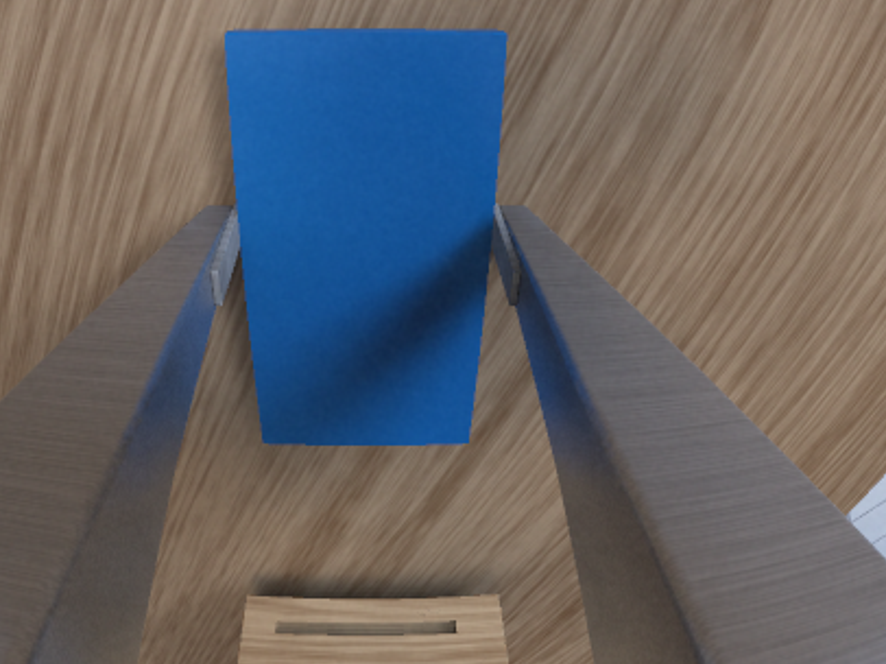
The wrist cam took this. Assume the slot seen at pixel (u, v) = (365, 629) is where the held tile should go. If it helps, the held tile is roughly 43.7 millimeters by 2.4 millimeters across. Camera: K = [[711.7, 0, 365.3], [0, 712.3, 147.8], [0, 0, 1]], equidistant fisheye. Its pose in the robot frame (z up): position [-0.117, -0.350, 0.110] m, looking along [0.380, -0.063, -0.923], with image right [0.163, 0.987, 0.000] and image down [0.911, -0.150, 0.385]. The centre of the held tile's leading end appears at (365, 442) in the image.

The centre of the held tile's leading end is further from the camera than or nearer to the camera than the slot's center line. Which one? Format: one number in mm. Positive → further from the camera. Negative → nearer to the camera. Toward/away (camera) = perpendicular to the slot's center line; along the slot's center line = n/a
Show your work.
Tip at (365, 442), slot at (365, 629)
Gap along the axis ≈ 55.4 mm
Pushed straight in, it lands at (365, 580)
Its miss has a component of 48.9 px further from the camera
Scale that way ≈ 3.14 px/mm
Offset = 48.9 / 3.14 = 15.6 mm
Answer: 15.6

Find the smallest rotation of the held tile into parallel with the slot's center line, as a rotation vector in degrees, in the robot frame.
[0, 0, 0]

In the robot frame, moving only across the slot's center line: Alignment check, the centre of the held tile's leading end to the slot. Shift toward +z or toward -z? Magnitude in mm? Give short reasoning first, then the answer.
Move to the right ≈ 0.0 mm, along [0.16, 0.99, 0.00]
Move further from the camera ≈ -15.6 mm, along [0.00, 0.00, -1.00]
z: 0.0 × 0.0 + -15.6 × -1.0 = 15.6 mm
Answer: +z, 15.6 mm

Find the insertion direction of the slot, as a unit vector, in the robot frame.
[0.99, -0.16, 0.00]

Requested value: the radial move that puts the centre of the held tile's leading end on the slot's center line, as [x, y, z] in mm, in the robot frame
[0.0, 0.0, 15.6]

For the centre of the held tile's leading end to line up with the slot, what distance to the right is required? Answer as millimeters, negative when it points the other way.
0.0

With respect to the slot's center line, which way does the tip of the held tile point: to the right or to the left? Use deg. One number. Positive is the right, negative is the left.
0
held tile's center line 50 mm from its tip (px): (365, 241)
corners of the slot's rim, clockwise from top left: (276, 620), (455, 620), (456, 633), (275, 633)
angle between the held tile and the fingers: 90 deg
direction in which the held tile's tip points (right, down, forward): [0.00, 0.92, 0.39]
